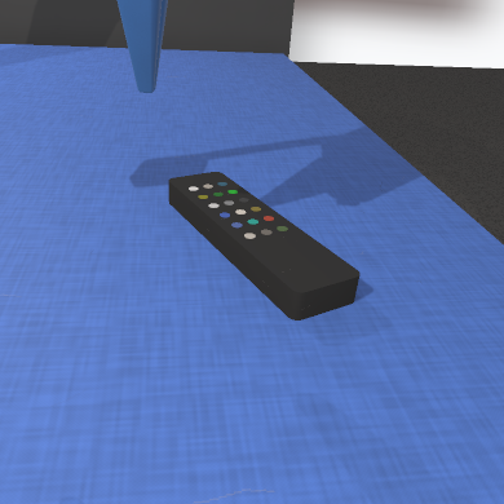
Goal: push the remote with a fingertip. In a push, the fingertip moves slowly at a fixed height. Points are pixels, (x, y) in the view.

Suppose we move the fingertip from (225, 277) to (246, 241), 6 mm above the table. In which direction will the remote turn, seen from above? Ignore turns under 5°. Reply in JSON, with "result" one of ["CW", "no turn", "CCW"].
{"result": "CCW"}
